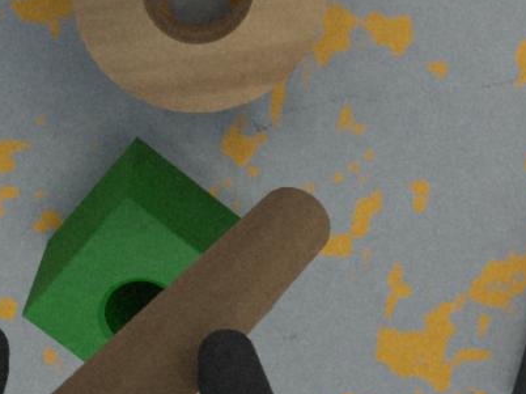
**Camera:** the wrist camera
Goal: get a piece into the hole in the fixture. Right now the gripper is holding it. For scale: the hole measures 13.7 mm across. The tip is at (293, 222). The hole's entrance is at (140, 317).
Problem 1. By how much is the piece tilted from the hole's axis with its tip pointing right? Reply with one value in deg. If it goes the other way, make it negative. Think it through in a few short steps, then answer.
Tip at (293, 222)
50 mm back along its center line: (137, 383)
If it were straight, that would be at (340, 392)
The difference has a component of 201.4 px left
At about 8.48 px/mm, that's 201.4 / 8.48 = 23.8 mm
Its tail end leans asin(23.8 / 50) = 28° that way, so its tip points right
So: +28
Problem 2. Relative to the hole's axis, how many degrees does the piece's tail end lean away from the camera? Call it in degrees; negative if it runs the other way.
+3
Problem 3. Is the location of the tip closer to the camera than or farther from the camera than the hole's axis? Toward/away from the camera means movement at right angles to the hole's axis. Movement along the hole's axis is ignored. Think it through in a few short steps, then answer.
Tip at (293, 222), hole at (140, 317)
Gap along the axis ≈ 7.9 mm
Pushed straight in, it lands at (289, 204)
Its miss has a component of 107.2 px closer to the camera
Scale that way ≈ 5.1 px/mm
Offset = 107.2 / 5.1 = 21.0 mm
So: closer
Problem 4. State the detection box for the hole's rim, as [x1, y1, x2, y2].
[104, 283, 178, 349]
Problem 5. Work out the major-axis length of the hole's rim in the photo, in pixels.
74
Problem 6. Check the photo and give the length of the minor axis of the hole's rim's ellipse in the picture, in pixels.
65
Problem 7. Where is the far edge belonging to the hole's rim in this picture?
(143, 349)
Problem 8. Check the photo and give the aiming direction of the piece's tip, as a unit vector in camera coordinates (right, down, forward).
[0.56, -0.35, 0.75]
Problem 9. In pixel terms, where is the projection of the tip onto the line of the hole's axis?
(138, 338)
